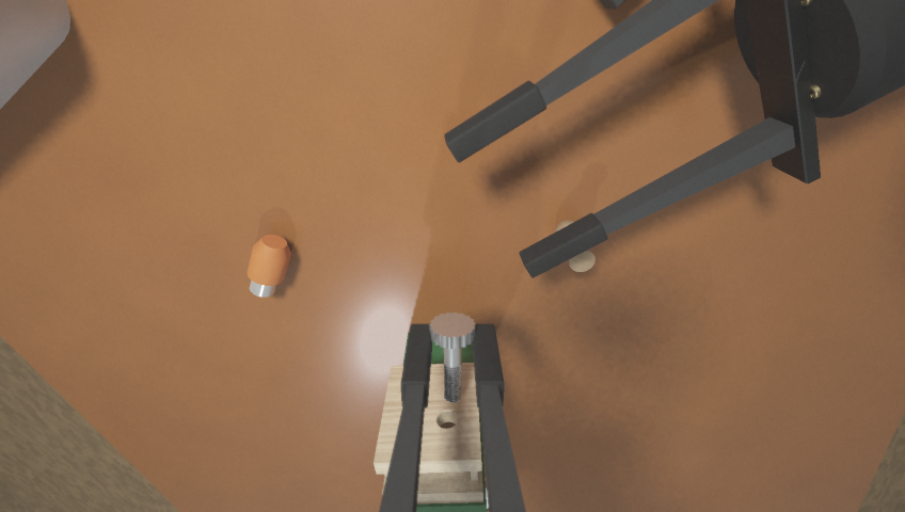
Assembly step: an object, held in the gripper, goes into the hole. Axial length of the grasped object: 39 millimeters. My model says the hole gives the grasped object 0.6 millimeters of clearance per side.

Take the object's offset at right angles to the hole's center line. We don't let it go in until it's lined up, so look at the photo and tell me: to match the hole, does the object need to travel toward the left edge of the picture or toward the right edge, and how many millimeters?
Toward the left edge, 3.5 mm
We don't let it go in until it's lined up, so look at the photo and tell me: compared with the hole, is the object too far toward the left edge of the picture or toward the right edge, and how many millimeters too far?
Toward the right edge, 3.5 mm
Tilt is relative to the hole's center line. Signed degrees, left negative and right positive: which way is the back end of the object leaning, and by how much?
+4°
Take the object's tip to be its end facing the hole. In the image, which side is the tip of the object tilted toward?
Left
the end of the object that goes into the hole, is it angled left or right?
left
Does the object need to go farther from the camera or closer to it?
Closer to the camera, by 5.5 mm.
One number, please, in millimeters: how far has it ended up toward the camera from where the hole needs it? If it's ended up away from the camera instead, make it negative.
-5.5 mm
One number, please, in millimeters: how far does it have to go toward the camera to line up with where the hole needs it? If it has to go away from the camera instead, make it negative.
+5.5 mm
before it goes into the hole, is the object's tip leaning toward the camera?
yes
